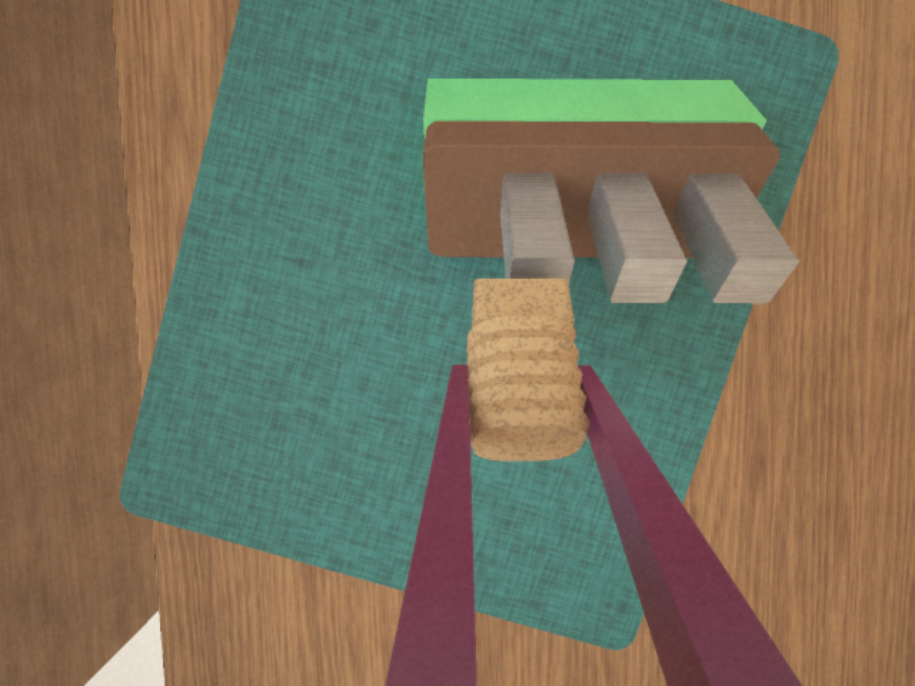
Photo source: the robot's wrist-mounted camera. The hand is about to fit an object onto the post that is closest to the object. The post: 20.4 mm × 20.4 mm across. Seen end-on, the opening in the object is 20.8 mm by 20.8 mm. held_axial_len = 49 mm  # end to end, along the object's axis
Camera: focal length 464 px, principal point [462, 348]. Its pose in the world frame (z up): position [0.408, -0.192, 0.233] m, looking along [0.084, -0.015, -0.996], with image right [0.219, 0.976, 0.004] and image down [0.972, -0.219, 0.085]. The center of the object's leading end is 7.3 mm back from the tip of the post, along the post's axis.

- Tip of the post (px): [539, 281]
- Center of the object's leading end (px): [516, 306]
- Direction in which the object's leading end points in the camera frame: [-0.01, -0.86, 0.52]
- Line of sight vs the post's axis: 43.9°
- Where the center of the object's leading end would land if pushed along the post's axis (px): [514, 290]
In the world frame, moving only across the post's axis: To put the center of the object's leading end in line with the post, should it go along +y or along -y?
+y
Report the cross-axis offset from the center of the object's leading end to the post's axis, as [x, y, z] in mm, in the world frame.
[-1.2, 8.5, 3.2]
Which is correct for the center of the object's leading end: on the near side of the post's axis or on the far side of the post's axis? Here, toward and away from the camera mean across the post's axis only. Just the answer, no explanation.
Far side
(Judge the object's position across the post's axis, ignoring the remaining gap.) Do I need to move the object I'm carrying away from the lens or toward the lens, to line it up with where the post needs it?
I need to move it toward the lens.
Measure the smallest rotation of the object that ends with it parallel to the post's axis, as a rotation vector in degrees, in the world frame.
[-1, -8, 0]
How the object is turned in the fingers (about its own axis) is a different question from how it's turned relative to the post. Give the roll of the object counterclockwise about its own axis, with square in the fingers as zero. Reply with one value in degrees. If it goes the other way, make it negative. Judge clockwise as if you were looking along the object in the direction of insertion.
0.0
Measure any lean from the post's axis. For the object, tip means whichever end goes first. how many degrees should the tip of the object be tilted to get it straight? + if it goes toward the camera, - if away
-7.6°
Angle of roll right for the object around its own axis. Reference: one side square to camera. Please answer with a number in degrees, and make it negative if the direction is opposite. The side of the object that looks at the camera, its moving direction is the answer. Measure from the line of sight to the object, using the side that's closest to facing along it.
+8.8
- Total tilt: 7.7°
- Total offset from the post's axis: 9 mm
